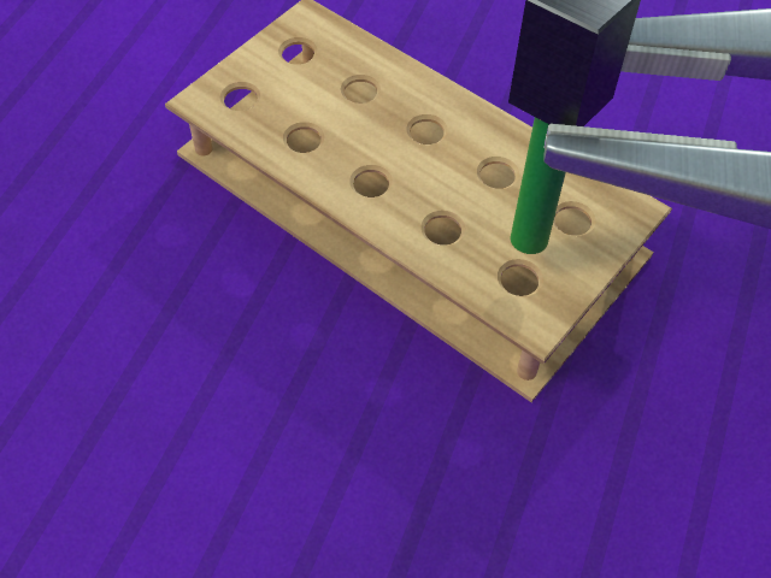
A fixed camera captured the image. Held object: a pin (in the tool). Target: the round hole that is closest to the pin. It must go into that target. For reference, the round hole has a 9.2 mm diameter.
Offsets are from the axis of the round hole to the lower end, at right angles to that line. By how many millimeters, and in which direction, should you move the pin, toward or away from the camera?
5.0 mm toward the camera
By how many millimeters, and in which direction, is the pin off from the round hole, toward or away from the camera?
5.0 mm away from the camera
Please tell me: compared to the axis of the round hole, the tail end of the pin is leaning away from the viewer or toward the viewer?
away
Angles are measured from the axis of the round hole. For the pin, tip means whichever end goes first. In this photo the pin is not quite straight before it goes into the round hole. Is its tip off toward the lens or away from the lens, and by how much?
Toward the lens, 5°
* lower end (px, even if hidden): (528, 242)
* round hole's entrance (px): (520, 277)
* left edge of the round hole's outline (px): (501, 273)
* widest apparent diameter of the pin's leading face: 29 px
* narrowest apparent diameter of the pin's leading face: 22 px
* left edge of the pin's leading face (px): (514, 239)
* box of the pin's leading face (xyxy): [513, 231, 543, 253]
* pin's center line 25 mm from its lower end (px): (545, 166)
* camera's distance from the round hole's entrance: 23.1 cm
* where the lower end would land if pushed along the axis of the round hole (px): (524, 261)
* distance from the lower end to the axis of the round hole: 5.0 mm
